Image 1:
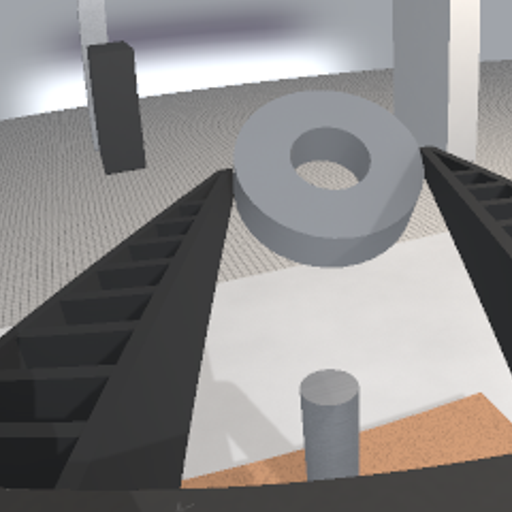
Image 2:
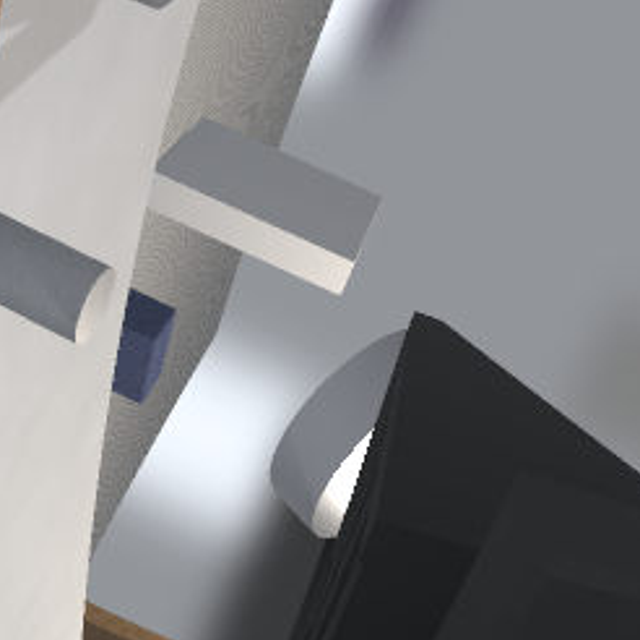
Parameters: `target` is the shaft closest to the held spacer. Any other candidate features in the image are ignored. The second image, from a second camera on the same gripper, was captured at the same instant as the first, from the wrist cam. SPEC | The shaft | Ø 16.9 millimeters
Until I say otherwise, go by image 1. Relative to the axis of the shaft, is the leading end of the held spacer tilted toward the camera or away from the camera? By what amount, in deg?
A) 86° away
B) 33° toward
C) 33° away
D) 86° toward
C
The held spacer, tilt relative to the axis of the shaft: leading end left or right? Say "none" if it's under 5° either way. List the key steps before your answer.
Leading end at (324, 190)
10 mm back along its center line: (329, 165)
If it were straight, that would be at (322, 152)
The difference has a component of 5.6 px right
At about 4.09 px/mm, that's 5.6 / 4.09 = 1.4 mm
Its back end leans asin(1.4 / 10) = 8° that way, so its leading end points left
So: left
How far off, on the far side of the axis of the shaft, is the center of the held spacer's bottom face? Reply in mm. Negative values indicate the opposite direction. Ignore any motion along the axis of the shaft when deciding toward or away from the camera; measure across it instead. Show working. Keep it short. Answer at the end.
Image 1: leading end at (324, 190), shaft at (329, 386)
Image 2: leading end at (356, 414), shaft at (95, 306)
Let g be the gap along the axis, d the offset away from image 1's camera, and s the offset to the right in image 1
s ≈ 0.7 mm
In image 1 it looks 49.1 mm out along the axis: 0.79 g + 0.62 d = 49.1
In image 2 it looks 56.6 mm out along the axis: 0.96 g + 0.25 d + 0.11 s = 56.6
Solving: g = 57.3 mm, d = 6.2 mm
So: +6.2
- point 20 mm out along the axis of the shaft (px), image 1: (326, 328)
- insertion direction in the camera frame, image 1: [0.02, 0.93, 0.38]
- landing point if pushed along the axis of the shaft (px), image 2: (107, 300)
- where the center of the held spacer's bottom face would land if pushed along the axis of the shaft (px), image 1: (331, 372)
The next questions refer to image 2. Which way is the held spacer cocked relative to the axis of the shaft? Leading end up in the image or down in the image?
up
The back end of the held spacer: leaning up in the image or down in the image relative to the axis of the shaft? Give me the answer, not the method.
down
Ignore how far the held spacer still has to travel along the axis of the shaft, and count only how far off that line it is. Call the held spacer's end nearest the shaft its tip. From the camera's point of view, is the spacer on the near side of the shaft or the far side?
The far side.
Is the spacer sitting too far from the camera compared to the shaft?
Yes
